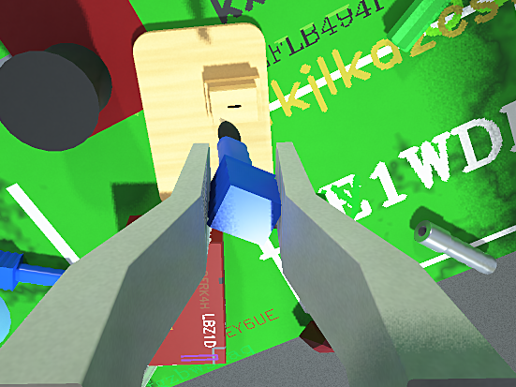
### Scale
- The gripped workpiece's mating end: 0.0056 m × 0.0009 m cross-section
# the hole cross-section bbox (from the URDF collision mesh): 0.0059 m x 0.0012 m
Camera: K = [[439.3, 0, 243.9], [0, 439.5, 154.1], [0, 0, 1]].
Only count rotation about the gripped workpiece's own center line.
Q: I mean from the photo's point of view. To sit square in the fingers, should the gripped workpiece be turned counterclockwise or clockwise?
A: counterclockwise
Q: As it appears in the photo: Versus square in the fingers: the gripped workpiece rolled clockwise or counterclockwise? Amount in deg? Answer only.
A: clockwise, 26°
